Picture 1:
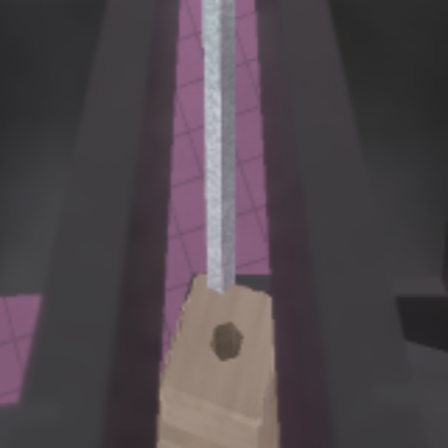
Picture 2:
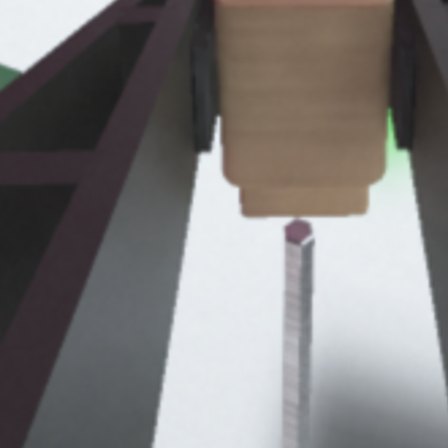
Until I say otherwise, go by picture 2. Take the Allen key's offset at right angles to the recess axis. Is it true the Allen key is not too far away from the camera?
No

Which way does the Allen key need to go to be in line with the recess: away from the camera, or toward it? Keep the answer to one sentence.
It needs to go toward the camera.

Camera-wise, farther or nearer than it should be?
Farther
